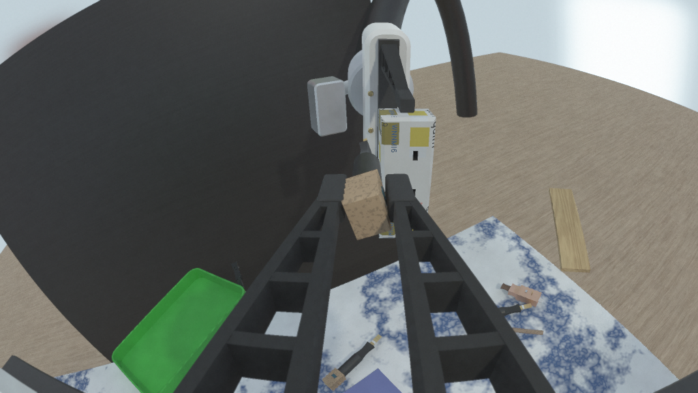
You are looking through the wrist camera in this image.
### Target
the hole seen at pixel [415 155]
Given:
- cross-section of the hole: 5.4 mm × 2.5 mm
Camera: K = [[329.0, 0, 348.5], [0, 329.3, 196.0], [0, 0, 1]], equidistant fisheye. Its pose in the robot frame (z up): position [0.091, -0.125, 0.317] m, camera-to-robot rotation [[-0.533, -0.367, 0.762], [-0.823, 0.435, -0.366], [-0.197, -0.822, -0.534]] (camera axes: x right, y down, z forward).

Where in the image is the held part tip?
(366, 142)
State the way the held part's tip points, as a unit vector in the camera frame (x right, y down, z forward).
[0.05, -0.43, 0.90]
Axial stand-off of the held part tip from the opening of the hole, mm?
0 mm
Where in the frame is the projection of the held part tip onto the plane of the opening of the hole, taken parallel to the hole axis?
(366, 142)
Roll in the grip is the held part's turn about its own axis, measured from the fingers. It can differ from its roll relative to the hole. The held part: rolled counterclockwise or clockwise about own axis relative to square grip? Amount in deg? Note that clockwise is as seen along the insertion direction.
Unclear from this view: probably between 3.0 degrees counterclockwise and 33.0 degrees counterclockwise. A closer look or another angle would help.
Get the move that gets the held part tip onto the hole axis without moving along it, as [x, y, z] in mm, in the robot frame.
[-13.9, -20.2, -12.1]
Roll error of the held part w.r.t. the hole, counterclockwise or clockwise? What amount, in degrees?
Unclear from this view: somewhere between 3.0 degrees counterclockwise and 32.0 degrees counterclockwise. I'd look again from closer, or from another side.
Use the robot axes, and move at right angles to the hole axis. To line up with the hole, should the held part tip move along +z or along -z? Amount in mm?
-z, 12 mm
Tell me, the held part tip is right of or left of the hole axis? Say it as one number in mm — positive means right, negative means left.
-23
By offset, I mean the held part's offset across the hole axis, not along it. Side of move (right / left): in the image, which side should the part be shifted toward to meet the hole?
Right
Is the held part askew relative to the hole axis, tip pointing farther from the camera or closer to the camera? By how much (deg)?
Farther, 3.8 degrees
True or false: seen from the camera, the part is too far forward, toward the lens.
True
